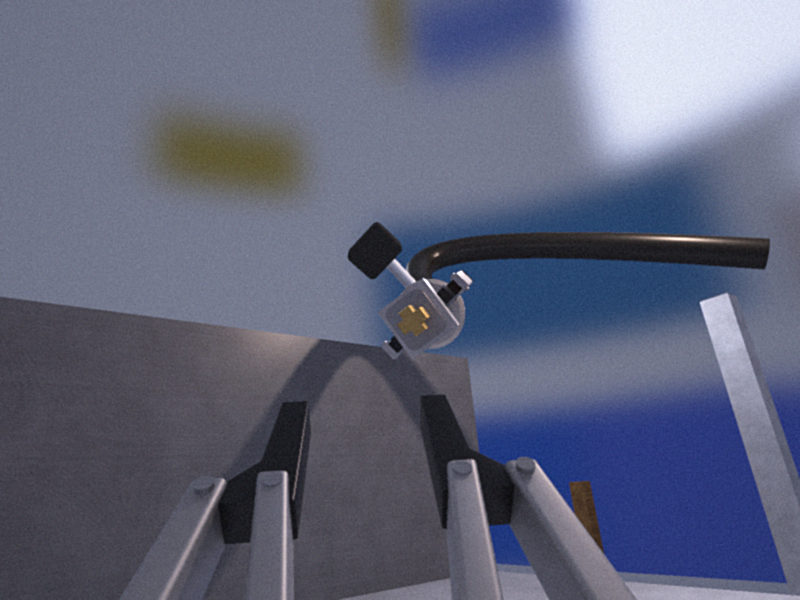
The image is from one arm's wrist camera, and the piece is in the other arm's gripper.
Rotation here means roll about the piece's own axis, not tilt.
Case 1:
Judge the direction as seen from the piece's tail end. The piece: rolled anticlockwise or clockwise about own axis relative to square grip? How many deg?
Anticlockwise, 8 degrees

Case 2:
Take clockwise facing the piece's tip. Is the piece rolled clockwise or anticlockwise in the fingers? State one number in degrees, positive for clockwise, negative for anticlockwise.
8
